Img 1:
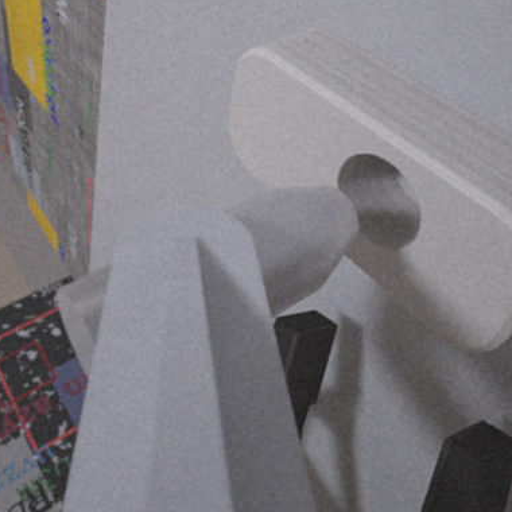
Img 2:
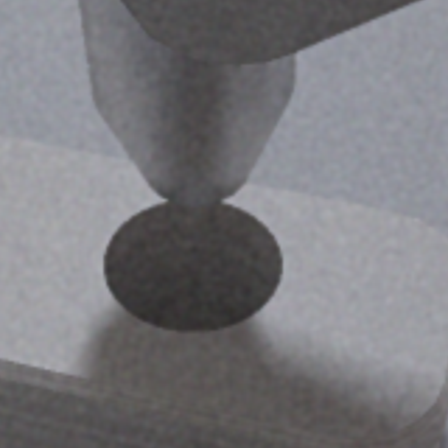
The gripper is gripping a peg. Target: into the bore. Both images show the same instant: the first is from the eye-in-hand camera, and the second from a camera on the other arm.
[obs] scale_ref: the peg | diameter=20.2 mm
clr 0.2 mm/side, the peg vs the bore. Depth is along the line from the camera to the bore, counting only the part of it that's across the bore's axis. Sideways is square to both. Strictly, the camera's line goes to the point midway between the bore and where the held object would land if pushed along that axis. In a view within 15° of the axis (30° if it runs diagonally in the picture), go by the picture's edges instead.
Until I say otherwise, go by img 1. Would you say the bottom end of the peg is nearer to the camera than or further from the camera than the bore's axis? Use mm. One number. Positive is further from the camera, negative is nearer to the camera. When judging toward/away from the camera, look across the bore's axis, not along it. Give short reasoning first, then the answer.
Img 1: tip at (336, 213), bore at (376, 201)
Img 2: tip at (197, 166), bore at (192, 262)
Let g be the gap along the axis, d the offset away from img 1's camera, and s the offset downward in img 1
s ≈ -1.7 mm
In img 1 it looks 7.5 mm out along the axis: 0.74 g + 0.67 d + 0.01 s = 7.5
In img 2 it looks 10.2 mm out along the axis: 0.68 g - 0.52 d - 0.53 s = 10.2
Solving: g = 12.1 mm, d = -2.1 mm
=> -2.1

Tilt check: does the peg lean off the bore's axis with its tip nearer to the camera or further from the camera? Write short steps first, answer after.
Tip at (336, 213)
50 mm back along its center line: (98, 343)
If it were straight, that would be at (102, 341)
The difference has a component of 5.3 px further from the camera
At about 1.65 px/mm, that's 5.3 / 1.65 = 3.2 mm
Its back end leans asin(3.2 / 50) = 4° that way, so its tip points nearer to the camera
=> nearer
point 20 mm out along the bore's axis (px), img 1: (304, 241)
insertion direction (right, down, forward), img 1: [0.82, -0.32, 0.49]
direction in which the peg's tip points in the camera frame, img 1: [0.84, -0.34, 0.43]
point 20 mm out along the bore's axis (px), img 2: (193, 127)
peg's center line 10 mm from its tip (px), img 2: (193, 95)
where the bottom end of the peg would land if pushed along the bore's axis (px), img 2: (196, 244)
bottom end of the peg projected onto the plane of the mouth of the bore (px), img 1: (378, 190)
